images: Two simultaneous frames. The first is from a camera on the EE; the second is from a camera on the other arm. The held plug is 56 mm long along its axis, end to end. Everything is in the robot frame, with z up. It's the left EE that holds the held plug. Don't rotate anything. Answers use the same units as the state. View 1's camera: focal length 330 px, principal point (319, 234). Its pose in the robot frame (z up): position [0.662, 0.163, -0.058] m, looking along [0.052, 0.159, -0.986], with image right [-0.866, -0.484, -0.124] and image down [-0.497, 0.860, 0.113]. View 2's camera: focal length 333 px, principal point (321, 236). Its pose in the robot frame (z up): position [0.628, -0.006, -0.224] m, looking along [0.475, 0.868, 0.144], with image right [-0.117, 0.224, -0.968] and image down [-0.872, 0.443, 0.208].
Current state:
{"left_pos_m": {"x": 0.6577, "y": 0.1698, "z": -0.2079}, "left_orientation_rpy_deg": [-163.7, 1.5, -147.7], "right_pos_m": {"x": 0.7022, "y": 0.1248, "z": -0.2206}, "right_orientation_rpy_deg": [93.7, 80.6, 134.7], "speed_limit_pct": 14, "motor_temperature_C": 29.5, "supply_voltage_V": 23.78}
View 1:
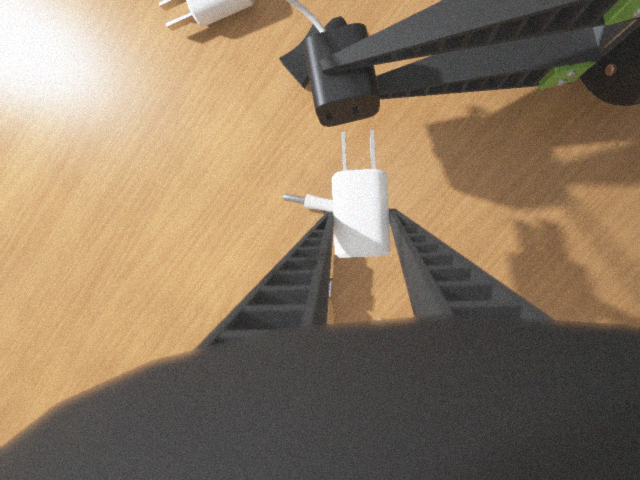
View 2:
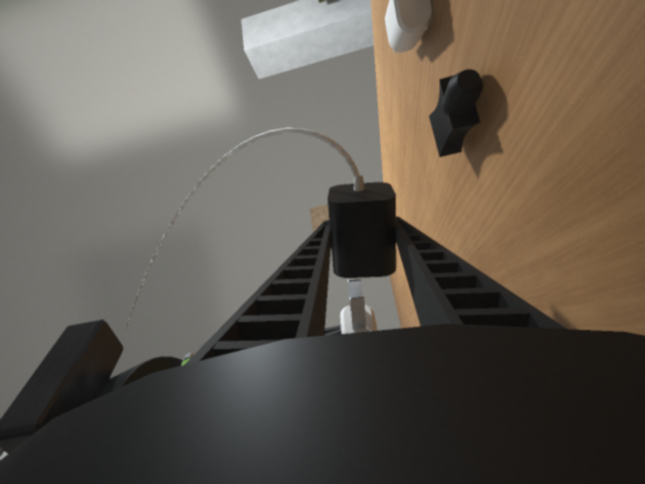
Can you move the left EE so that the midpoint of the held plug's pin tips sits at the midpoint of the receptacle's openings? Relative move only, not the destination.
{"x": 0.0111, "y": -0.0049, "z": -0.0057}
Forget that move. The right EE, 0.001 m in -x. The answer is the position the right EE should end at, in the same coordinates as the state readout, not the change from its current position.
{"x": 0.7012, "y": 0.1248, "z": -0.2206}
